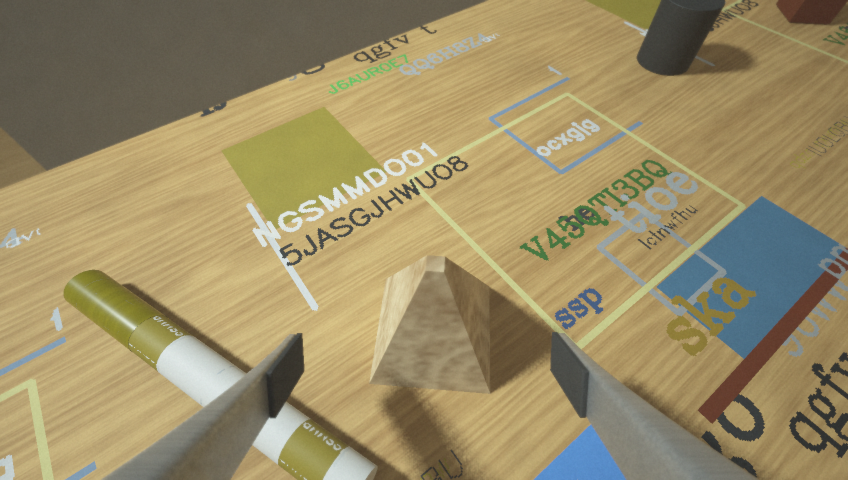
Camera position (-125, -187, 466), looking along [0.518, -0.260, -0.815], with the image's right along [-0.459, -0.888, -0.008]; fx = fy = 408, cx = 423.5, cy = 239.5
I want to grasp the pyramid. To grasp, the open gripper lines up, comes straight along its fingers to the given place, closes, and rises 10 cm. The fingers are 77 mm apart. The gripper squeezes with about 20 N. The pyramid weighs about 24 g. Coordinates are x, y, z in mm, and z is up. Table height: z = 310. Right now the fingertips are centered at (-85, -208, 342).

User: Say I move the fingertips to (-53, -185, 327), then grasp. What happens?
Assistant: A finger hits the pyramid on the way in.

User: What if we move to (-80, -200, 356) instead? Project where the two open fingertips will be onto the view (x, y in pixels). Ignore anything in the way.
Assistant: (258, 330) and (529, 329)

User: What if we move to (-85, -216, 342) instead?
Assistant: (326, 341) and (570, 340)

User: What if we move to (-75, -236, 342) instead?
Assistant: (372, 289) and (597, 288)

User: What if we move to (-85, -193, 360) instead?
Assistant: (230, 352) and (521, 351)

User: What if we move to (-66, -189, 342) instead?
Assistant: (227, 329) and (465, 328)
